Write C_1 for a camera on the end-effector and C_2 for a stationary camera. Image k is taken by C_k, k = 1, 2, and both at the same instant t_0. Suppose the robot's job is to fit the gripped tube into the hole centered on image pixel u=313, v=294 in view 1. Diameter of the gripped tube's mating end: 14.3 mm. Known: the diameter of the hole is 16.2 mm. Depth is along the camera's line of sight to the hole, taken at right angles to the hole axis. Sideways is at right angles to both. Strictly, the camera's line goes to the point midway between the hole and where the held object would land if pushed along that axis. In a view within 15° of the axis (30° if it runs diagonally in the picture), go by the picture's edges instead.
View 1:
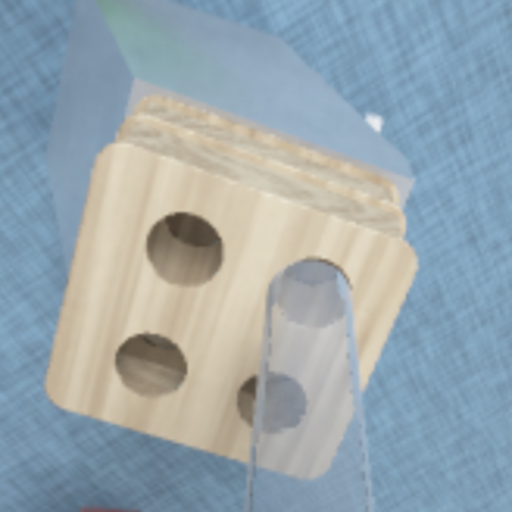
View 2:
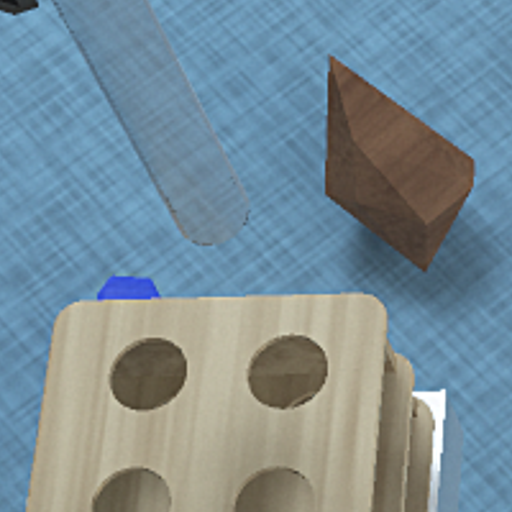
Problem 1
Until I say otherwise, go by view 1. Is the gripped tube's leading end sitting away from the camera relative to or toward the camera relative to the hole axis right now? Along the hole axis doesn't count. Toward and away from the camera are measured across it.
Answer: Toward
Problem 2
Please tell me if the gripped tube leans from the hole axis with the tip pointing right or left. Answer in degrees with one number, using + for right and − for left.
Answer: 0
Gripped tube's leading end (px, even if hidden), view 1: (308, 298)
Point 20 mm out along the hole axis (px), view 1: (314, 334)
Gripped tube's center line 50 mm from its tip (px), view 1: (308, 462)
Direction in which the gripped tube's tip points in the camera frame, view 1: [0.00, -0.53, 0.85]
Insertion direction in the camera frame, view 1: [0.00, -0.53, 0.85]
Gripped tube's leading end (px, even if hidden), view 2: (213, 214)
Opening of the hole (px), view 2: (287, 371)
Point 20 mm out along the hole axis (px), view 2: (261, 323)
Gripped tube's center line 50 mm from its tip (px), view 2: (138, 72)
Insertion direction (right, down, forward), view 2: [0.33, 0.51, 0.79]
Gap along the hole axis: 37.9 mm
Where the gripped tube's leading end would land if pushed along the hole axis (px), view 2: (264, 309)
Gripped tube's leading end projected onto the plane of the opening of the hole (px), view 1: (308, 225)
